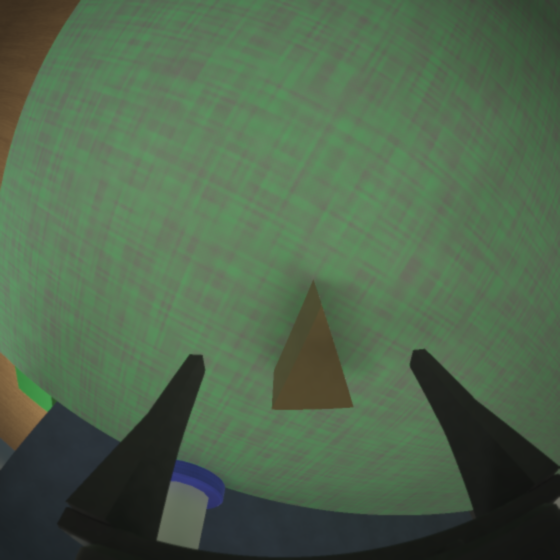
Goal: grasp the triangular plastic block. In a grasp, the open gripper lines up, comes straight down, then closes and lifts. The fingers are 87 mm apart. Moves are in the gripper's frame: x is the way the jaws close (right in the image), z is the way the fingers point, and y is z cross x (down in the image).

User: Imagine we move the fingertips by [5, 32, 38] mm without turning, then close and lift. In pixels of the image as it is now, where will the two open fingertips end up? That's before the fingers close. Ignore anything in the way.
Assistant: [237, 370] and [383, 366]

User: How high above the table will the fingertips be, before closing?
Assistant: 31 mm

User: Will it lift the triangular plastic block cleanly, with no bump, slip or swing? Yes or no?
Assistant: Yes

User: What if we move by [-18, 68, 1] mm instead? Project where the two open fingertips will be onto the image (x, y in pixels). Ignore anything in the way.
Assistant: [195, 454] and [350, 456]

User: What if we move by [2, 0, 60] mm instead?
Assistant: [232, 305] and [374, 303]

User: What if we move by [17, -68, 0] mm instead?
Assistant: [234, 183] and [471, 194]

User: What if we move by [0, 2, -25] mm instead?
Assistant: [187, 407] and [434, 398]

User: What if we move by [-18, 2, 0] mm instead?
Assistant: [166, 363] and [372, 364]

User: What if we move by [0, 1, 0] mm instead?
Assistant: [204, 364] and [410, 359]

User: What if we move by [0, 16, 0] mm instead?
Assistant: [209, 391] and [403, 386]

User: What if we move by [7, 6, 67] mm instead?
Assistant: [244, 309] and [378, 307]
